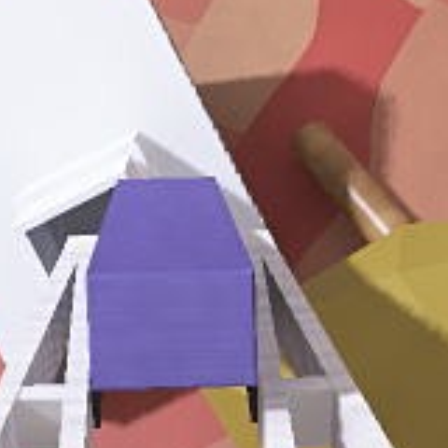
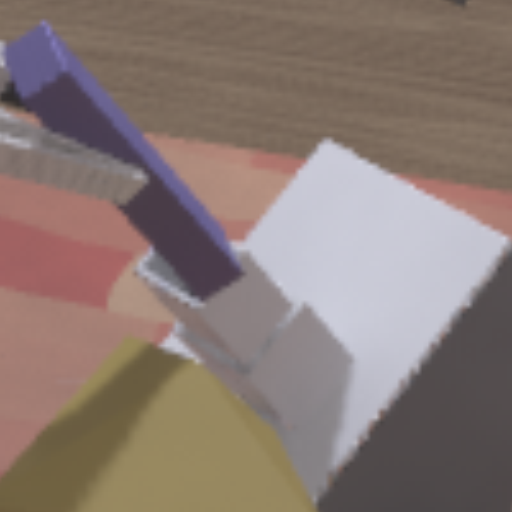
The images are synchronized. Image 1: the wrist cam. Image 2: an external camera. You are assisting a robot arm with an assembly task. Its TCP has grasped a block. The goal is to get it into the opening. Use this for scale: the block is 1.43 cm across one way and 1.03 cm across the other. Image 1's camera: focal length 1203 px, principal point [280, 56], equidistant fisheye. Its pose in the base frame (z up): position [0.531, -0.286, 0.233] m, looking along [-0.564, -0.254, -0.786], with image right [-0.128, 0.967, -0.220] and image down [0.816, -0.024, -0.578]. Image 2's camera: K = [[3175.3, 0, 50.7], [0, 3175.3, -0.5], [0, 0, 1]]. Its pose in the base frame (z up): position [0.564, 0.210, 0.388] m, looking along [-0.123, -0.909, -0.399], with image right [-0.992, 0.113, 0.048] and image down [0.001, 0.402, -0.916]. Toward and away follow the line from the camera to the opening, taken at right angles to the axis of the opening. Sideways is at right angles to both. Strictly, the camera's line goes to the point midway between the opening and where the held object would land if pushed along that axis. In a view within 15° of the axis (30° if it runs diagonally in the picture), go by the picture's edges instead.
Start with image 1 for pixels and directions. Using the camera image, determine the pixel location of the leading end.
[167, 212]

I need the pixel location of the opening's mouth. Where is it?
[91, 244]

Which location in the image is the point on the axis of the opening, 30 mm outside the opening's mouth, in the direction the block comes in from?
[78, 280]

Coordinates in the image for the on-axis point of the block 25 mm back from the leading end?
[168, 238]

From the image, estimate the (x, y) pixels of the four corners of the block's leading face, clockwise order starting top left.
[117, 179], [214, 176], [216, 245], [120, 248]

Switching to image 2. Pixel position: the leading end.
[212, 264]

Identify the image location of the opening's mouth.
[187, 259]

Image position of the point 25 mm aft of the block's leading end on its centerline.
[156, 201]

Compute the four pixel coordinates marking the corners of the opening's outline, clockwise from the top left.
[180, 219], [233, 251], [195, 299], [142, 266]

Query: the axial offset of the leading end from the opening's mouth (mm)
8.3

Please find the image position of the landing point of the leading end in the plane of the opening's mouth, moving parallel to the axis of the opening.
[230, 285]

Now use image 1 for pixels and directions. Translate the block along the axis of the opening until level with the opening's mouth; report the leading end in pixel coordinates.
[167, 205]

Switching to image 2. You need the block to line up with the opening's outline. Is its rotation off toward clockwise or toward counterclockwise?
It's off toward clockwise.

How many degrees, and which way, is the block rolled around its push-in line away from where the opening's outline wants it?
26° clockwise.

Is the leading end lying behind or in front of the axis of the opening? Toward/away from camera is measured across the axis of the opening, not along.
in front

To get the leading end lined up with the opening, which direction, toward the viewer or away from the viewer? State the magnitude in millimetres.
12.9 mm away

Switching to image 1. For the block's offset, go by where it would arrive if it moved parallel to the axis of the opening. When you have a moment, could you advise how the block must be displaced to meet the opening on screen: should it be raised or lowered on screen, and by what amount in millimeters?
Lowered, 6.0 mm

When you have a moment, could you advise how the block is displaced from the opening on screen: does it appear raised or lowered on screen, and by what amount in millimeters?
Raised, 6.0 mm
